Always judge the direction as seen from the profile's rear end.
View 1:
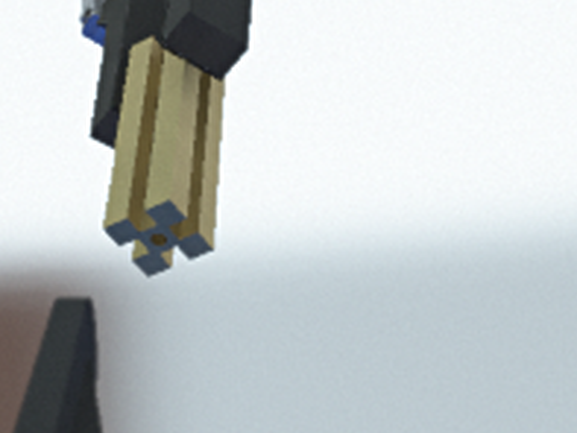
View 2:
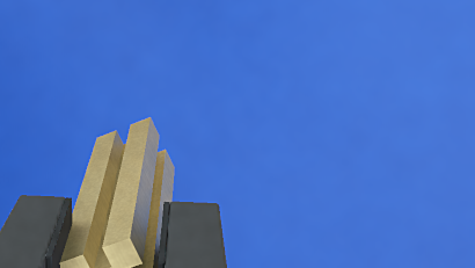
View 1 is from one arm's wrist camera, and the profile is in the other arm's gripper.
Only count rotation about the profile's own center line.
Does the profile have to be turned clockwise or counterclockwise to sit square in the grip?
Clockwise
